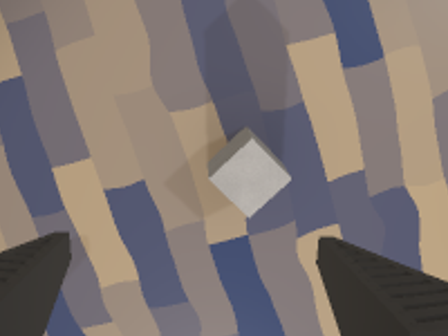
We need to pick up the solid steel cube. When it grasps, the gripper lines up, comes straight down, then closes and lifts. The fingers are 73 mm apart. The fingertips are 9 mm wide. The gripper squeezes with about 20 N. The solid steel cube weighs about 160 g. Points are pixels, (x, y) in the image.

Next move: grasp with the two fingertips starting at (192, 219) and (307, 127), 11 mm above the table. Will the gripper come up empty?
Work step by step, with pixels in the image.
Way in: clear.
The fingers overlap it by 16 mm from their tips.
Width at the pads: 27 mm
Once gripped, the pads press on it head-on.
Weight: about 160 g
Center of mass: (247, 170), 3 mm horizontally from the middle of where it's gripped
The pads can hold that.
Answer: No
